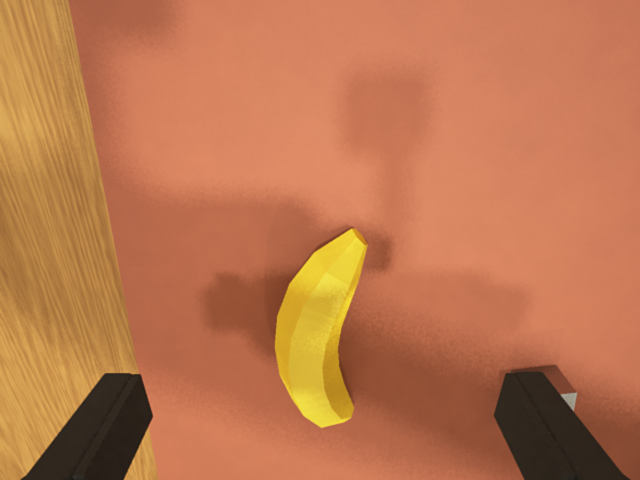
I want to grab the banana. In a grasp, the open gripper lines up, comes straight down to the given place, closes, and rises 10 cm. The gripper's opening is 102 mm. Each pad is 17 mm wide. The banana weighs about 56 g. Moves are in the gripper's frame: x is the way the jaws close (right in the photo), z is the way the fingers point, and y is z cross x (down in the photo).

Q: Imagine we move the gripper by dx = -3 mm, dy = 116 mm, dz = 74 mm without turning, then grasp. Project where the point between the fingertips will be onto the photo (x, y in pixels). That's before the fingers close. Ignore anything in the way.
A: (317, 432)

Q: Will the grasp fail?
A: Yes
